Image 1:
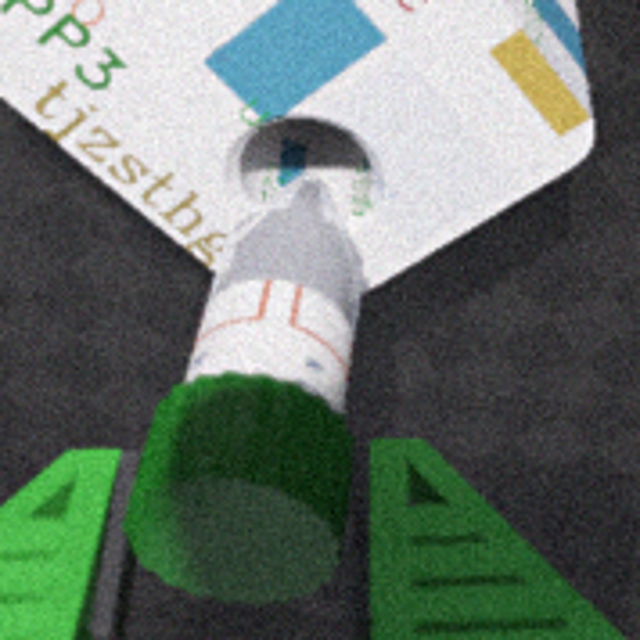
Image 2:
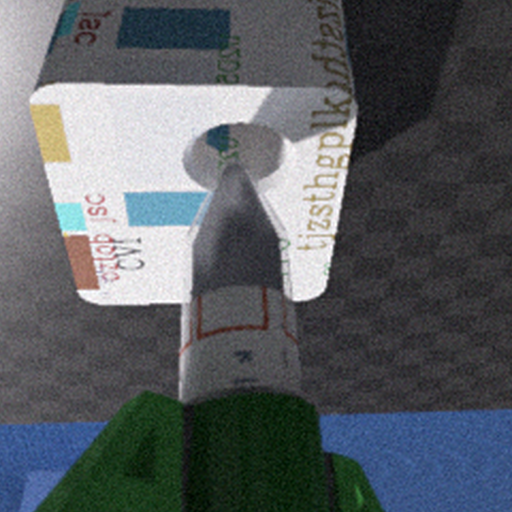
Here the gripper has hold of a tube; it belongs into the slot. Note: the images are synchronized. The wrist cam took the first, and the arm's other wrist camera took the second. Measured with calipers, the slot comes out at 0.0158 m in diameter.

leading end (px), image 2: (234, 165)
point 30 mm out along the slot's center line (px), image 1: (281, 367)
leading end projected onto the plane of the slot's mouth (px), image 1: (311, 181)
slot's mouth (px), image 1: (304, 183)
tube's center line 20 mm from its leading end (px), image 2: (237, 279)
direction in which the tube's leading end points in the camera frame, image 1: [0.07, -0.75, 0.65]
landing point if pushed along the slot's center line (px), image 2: (234, 160)
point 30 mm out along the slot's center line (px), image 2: (236, 338)
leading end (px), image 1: (310, 187)

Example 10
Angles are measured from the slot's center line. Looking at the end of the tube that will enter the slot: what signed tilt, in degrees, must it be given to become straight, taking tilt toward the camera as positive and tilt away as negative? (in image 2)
-2°

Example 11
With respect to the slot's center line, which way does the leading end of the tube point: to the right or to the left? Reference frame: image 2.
left

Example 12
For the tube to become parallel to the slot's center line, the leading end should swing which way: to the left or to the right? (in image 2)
right
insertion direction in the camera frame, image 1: [0.01, -0.76, 0.65]
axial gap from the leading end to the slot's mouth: 1 mm
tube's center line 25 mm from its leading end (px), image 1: (277, 337)

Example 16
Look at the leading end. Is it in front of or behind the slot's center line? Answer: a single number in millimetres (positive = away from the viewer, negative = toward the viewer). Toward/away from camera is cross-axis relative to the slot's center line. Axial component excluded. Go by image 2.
0
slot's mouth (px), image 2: (239, 160)

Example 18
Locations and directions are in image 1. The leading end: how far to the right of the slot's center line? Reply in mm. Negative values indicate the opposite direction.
1
